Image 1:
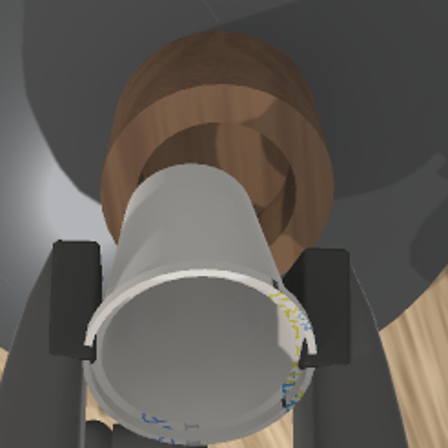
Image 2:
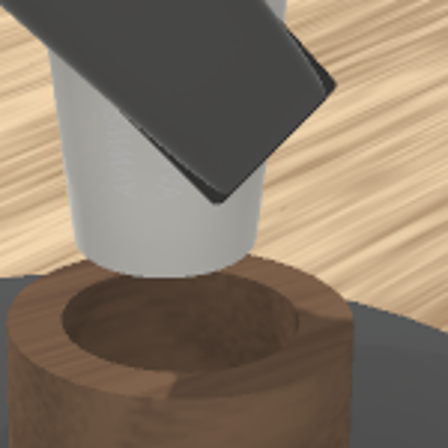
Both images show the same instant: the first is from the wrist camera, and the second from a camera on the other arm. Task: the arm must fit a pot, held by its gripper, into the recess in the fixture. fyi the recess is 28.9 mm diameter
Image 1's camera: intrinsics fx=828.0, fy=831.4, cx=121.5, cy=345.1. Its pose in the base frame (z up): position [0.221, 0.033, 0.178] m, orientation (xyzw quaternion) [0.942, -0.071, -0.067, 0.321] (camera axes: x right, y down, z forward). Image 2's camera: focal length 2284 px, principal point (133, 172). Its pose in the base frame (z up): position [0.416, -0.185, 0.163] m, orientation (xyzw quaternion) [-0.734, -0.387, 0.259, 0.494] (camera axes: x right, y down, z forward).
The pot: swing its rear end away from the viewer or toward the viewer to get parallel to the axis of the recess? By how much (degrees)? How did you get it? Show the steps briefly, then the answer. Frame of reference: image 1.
If it were straight, the pot would be seen about 29° from end-on
It's seen about 32° from end-on
Its rear end leans 32 - 29 = 3° away from the viewer, so its tip points toward the viewer
=> Toward, 3°
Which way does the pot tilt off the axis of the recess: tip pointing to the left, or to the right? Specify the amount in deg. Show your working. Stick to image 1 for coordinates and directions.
Tip at (188, 221)
30 mm back along its center line: (196, 332)
If it were straight, that would be at (185, 325)
The difference has a component of 10.7 px to the right
At about 6.92 px/mm, that's 10.7 / 6.92 = 1.5 mm
Its rear end leans asin(1.5 / 30) = 3° that way, so its tip points to the left
=> Left, 3°
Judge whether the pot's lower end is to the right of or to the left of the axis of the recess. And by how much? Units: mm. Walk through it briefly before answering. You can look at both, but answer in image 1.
Tip at (188, 221), recess at (215, 198)
Gap along the axis ≈ 9.1 mm
Pushed straight in, it lands at (189, 196)
Its miss has a component of 25.9 px to the left
Scale that way ≈ 5.53 px/mm
Offset = 25.9 / 5.53 = 4.7 mm
=> Left, 4.7 mm
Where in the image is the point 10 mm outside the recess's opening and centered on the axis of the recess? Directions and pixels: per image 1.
(216, 226)
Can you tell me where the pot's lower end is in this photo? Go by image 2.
(165, 234)
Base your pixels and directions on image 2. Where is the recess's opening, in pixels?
(180, 318)
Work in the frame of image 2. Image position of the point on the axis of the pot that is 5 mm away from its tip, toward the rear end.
(165, 197)
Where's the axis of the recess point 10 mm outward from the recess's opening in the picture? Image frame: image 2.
(181, 242)
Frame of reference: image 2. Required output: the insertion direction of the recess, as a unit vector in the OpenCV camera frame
[0.00, 0.93, 0.38]
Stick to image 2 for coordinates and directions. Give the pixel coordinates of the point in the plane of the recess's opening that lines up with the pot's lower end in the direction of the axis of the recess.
(164, 302)
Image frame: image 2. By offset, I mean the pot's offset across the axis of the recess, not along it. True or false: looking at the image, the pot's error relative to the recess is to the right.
False
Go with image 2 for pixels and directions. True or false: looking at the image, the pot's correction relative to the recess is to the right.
True
